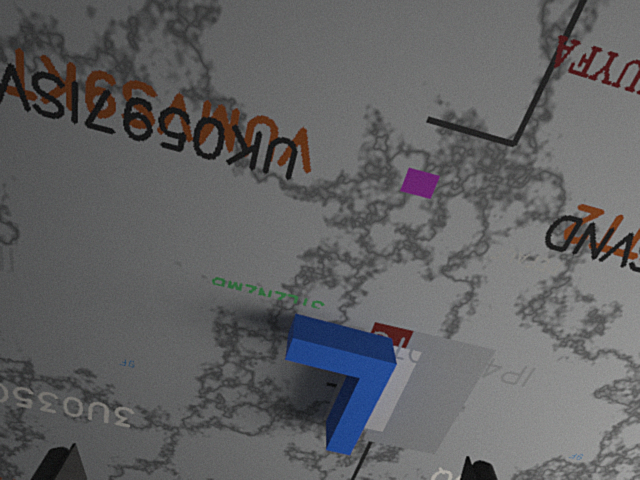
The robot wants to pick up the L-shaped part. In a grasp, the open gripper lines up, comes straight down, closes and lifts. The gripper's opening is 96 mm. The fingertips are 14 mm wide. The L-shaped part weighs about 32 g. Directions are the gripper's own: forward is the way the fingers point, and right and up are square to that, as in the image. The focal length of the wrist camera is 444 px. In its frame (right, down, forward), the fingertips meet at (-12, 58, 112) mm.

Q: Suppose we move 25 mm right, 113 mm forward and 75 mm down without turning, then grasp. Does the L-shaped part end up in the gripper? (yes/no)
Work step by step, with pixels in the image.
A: Open fingertips: (254, 368) and (427, 374)
Their height above the table: 9 mm
Way in: clear.
The fingers overlap it by 11 mm from their tips.
Width at the pads: 15 mm
Once gripped, the pads press on it head-on.
Weight: about 32 g
Center of mass: (347, 378), 12 mm horizontally from the middle of where it's gripped
The pads can hold that.
Answer: yes

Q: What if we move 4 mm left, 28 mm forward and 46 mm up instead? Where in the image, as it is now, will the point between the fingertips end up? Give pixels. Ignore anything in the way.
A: (266, 253)

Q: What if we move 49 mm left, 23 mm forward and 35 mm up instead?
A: (93, 292)

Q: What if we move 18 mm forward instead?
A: (278, 411)

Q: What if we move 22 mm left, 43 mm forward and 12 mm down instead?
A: (222, 376)

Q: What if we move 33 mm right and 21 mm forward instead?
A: (390, 406)

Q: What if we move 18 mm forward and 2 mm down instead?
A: (278, 415)
